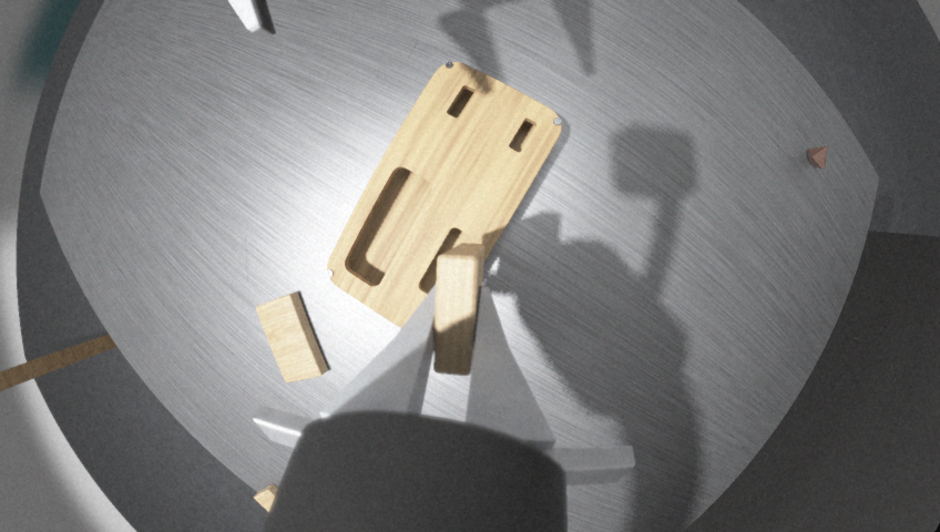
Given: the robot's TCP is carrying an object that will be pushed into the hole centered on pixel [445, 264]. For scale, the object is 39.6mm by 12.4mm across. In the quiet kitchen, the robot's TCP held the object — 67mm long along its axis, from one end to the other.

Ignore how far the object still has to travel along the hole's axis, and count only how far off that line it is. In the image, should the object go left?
Yes

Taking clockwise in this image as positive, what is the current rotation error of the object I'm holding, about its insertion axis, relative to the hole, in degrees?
-28°

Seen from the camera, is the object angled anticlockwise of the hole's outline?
Yes

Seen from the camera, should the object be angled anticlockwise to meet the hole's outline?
No

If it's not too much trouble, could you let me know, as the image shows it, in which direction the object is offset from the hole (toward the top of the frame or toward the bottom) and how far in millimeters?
Toward the bottom of the frame, 6 mm

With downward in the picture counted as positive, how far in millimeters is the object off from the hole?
+6 mm
